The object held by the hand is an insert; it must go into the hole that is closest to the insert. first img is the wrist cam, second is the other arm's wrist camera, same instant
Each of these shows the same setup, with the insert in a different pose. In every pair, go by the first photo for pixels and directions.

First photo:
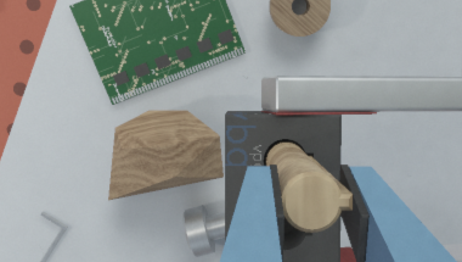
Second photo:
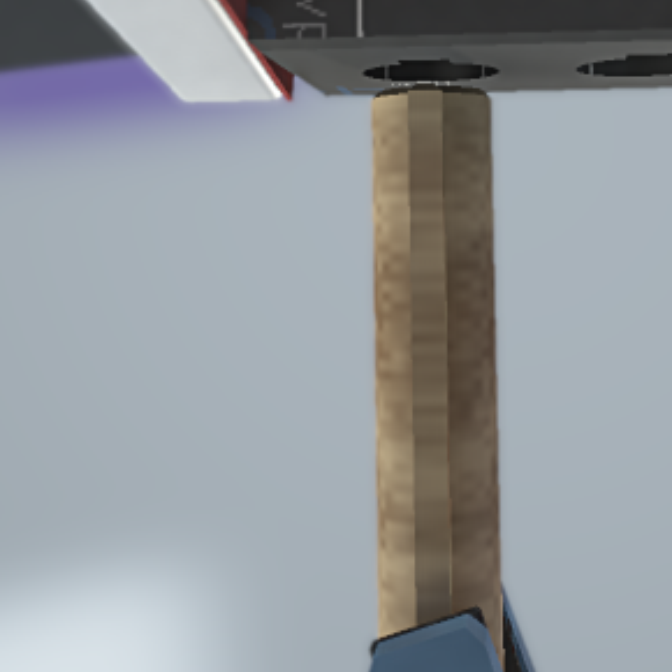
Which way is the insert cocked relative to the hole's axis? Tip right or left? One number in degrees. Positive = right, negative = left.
0

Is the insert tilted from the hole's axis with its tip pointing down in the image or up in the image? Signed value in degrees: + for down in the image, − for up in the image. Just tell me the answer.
0

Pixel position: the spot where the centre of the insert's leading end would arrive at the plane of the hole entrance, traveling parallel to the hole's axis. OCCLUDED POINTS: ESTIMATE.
[285, 160]

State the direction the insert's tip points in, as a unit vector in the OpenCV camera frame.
[0.00, -0.04, 1.00]

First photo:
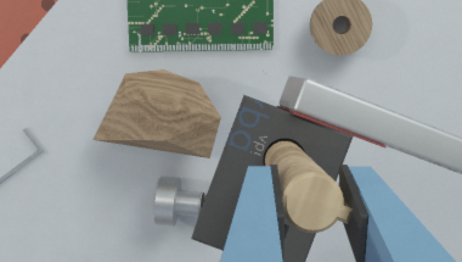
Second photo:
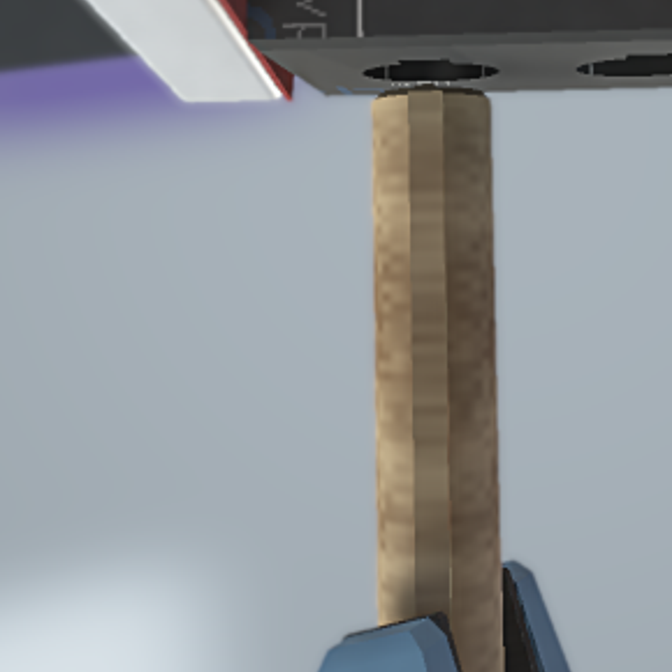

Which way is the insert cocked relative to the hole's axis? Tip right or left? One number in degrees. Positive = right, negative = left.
-1

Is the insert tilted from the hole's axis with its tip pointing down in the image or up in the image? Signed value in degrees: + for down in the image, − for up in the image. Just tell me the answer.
0

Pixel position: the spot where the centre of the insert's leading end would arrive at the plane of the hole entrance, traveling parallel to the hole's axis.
[283, 159]

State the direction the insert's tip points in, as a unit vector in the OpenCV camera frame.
[-0.01, -0.05, 1.00]
